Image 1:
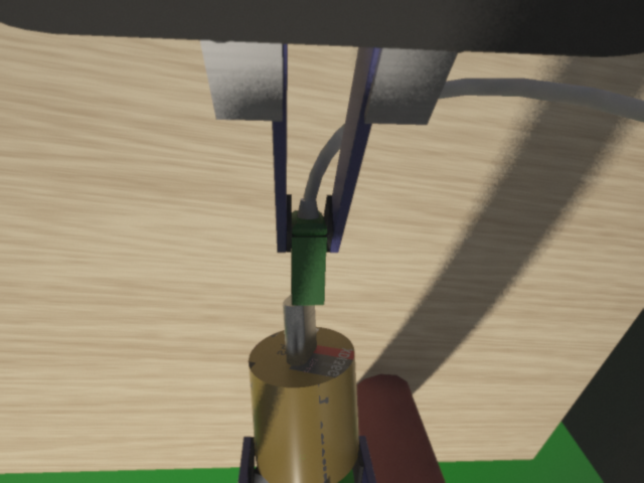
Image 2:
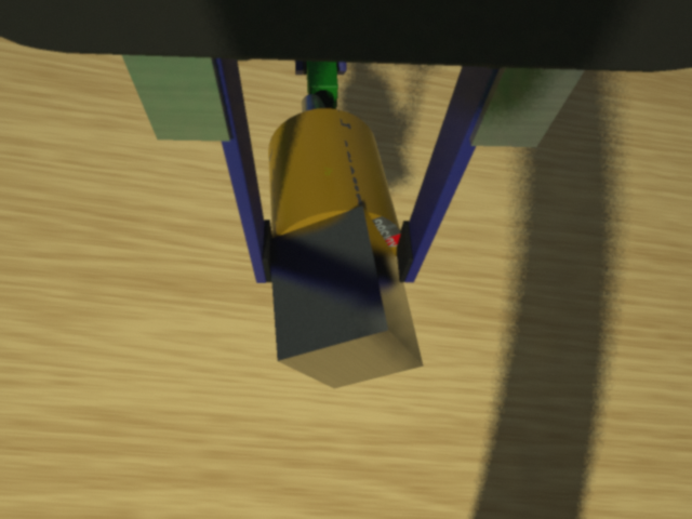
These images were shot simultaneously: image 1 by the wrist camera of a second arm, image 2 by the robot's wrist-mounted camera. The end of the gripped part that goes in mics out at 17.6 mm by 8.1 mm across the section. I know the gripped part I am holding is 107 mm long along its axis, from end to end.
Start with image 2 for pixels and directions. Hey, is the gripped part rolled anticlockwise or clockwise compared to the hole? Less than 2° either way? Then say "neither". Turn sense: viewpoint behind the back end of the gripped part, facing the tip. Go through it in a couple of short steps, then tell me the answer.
Across its tip, its midline runs from (307, 113) to (324, 106)
Matched to the hole, that would run from (306, 110) to (325, 109)
So it's rolled about 25° anticlockwise
Answer: Anticlockwise
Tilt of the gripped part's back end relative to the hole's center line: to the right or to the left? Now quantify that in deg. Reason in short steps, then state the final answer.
Tip at (316, 110)
50 mm back along its center line: (331, 207)
If it were straight, that would be at (322, 210)
The difference has a component of 9.6 px to the right
At about 2.83 px/mm, that's 9.6 / 2.83 = 3.4 mm
Its back end leans asin(3.4 / 50) = 4° that way, so its tip points to the left
Answer: 4° right
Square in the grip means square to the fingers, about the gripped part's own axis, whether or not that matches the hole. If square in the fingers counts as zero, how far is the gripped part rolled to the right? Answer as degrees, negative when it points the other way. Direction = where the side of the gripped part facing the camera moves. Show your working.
Across its tip, its midline runs from (307, 113) to (324, 106)
Square in the fingers, that would run from (306, 110) to (325, 109)
So it's rolled about 25° to the left
Answer: -25
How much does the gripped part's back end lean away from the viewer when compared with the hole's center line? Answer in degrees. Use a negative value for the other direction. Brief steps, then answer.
If it were straight, the gripped part would be seen about 42° from end-on
It's seen about 41° from end-on
Its back end leans 42 - 41 = 1° toward the viewer, so its tip points away from the viewer
Answer: -1
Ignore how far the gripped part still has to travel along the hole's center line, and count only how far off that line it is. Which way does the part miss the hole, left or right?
left
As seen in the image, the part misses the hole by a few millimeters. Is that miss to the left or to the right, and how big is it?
To the left, 2.9 mm
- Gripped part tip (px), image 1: (298, 296)
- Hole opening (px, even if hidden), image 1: (306, 292)
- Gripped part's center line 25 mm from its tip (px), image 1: (302, 355)
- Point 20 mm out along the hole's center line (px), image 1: (305, 340)
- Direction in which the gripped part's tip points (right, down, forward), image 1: [-0.04, -0.96, -0.29]
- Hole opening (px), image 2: (323, 107)
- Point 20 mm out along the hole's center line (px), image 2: (325, 144)
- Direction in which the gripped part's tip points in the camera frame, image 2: [-0.14, -0.85, 0.50]
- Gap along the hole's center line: 1.4 mm
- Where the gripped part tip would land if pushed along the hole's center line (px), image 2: (315, 107)
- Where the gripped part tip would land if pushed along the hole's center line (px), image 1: (298, 293)
